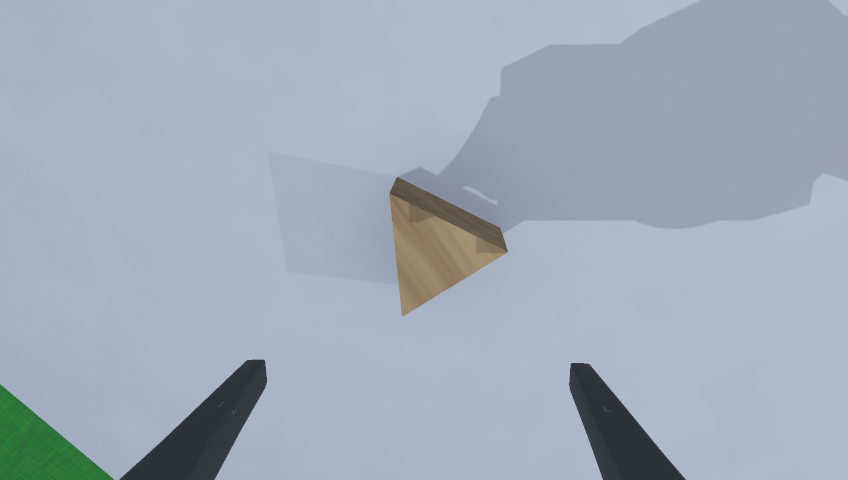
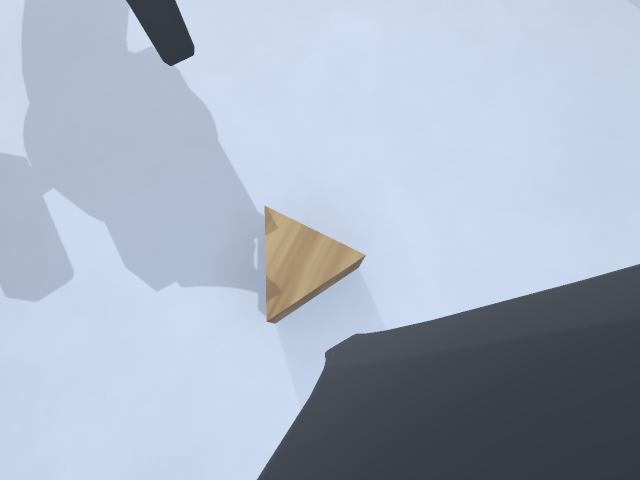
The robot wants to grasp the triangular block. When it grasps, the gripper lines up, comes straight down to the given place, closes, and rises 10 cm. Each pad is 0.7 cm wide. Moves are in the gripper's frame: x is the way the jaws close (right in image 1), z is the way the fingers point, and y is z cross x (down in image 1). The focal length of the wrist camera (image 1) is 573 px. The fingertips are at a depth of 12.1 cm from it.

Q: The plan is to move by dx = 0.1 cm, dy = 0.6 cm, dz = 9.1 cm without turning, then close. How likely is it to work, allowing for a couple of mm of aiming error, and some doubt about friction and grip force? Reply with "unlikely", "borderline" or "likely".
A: unlikely

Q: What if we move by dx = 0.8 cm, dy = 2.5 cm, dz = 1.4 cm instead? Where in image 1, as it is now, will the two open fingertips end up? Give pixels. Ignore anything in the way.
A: (324, 432) and (584, 436)

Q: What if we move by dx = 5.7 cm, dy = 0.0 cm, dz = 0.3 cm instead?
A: (534, 367) and (843, 370)

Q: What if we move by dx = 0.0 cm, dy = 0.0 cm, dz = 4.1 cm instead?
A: (310, 297) and (539, 298)

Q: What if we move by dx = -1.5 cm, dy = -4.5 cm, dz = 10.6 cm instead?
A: (302, 114) and (476, 113)

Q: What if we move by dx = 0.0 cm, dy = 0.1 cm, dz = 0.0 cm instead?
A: (266, 374) and (569, 377)

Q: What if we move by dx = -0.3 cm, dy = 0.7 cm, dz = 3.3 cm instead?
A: (293, 333) and (530, 335)

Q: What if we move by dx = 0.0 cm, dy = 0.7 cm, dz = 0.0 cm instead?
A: (269, 399) and (567, 403)
